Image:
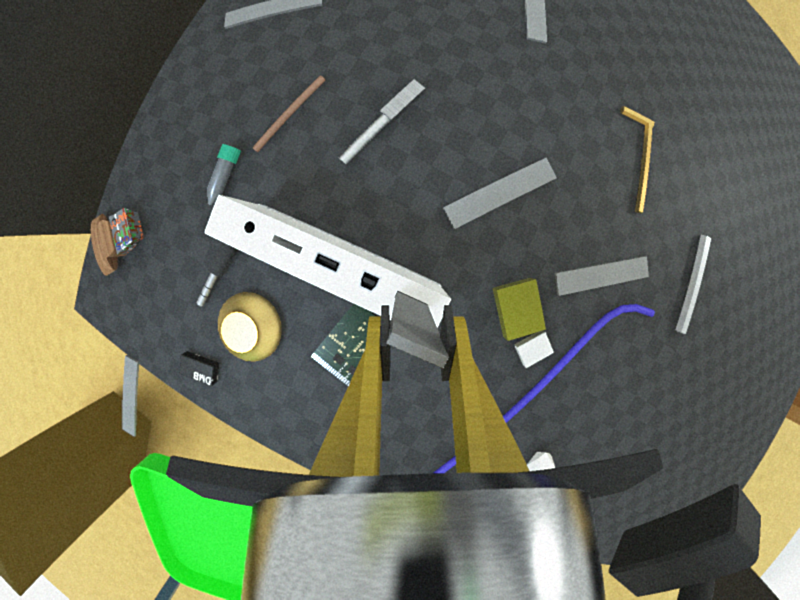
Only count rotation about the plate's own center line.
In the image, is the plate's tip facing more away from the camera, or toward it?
away
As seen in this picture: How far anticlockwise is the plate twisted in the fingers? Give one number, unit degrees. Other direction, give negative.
-24.7
